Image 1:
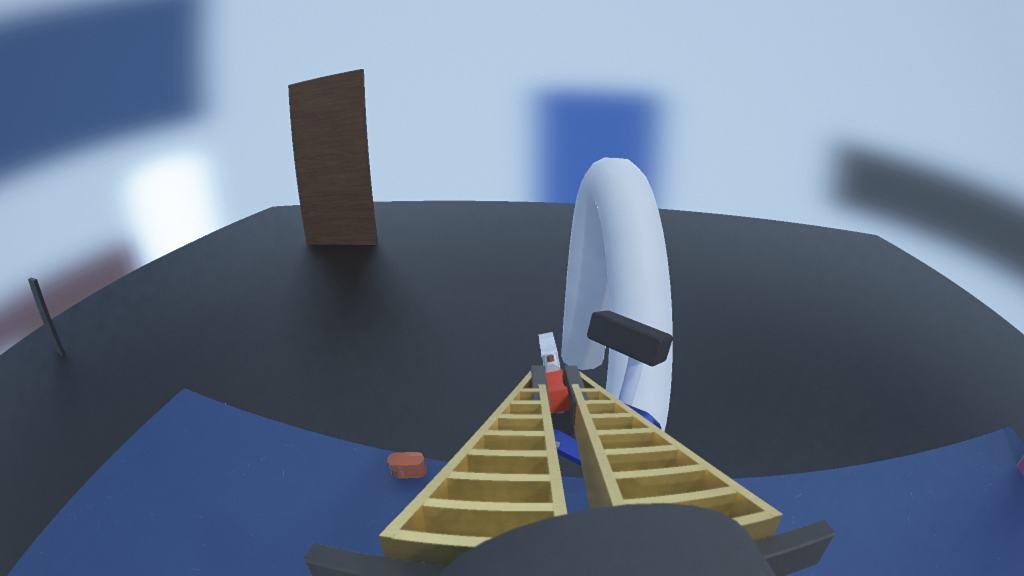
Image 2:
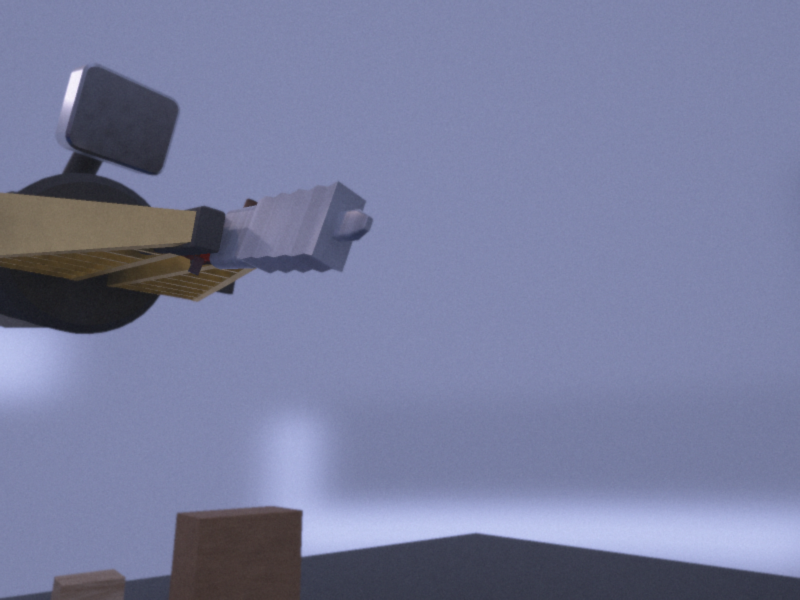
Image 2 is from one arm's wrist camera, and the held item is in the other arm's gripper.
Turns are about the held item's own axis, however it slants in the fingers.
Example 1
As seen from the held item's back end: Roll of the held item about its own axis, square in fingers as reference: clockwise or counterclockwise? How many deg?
12° counterclockwise

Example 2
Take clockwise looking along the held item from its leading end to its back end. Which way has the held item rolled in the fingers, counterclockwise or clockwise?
clockwise

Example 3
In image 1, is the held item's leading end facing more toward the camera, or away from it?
away

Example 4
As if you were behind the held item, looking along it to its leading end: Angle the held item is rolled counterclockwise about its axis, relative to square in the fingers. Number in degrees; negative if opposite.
12
